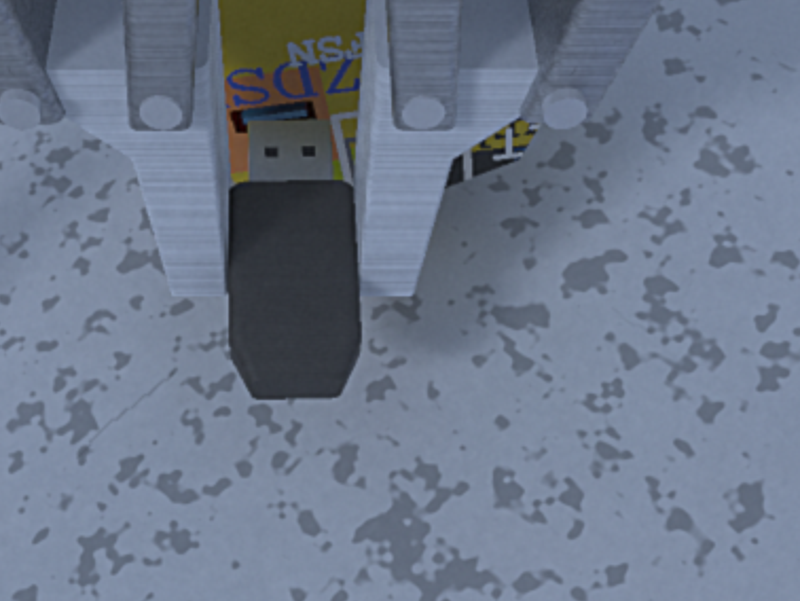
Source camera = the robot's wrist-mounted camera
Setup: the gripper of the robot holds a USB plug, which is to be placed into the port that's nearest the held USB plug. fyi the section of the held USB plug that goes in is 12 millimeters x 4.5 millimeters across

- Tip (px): (289, 128)
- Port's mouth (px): (273, 117)
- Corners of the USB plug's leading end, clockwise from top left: (247, 119), (330, 118), (329, 137), (249, 138)
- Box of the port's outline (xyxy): [228, 99, 318, 134]
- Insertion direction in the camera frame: [-0.01, -0.89, 0.46]
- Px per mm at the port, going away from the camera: 4.6
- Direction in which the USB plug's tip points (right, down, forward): [-0.02, -0.92, 0.39]
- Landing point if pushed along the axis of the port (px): (289, 106)
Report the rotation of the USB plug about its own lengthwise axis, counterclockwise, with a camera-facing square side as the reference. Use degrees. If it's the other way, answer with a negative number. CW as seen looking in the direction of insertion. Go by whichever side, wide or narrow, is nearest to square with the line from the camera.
-0.8
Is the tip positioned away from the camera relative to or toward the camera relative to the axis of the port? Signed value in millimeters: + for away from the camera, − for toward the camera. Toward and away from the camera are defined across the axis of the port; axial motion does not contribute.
-2.2
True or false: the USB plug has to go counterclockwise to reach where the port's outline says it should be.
True.
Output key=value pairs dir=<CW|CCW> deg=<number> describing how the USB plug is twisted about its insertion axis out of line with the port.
dir=CW deg=10.5
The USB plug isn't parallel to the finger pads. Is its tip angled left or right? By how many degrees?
1.2° left
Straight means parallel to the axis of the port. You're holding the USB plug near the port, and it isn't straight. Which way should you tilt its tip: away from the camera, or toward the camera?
away
